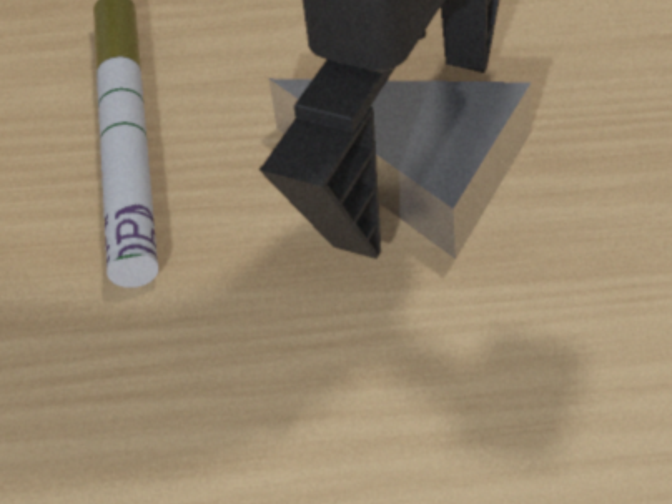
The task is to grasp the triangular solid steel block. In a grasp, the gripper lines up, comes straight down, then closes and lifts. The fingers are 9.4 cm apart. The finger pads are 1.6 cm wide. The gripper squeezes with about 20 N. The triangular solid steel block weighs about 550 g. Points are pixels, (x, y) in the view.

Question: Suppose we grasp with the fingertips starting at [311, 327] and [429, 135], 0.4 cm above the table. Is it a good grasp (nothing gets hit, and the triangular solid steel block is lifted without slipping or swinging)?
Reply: No.
